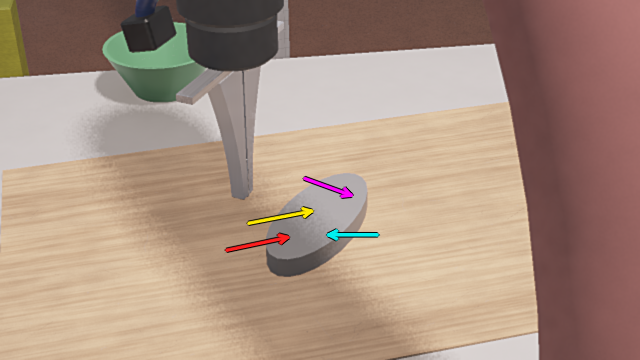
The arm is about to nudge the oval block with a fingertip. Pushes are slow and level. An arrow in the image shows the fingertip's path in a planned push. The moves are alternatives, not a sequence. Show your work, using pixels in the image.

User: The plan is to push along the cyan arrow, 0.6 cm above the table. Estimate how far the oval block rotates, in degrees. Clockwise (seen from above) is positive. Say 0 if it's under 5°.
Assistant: Center of mass: (318, 221)
Path: (377, 234) to (328, 234)
Looking along the push, its line passes 1.5 cm left of the center of mass.
Pushing on the left turns it clockwise.
Answer: 9

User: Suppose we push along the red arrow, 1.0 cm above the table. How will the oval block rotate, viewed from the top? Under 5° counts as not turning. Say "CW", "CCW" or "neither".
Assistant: Center of mass: (318, 221)
Path: (227, 250) to (287, 237)
Looking along the push, its line passes 1.5 cm right of the center of mass.
Pushing on the right turns it counterclockwise.
Answer: CCW
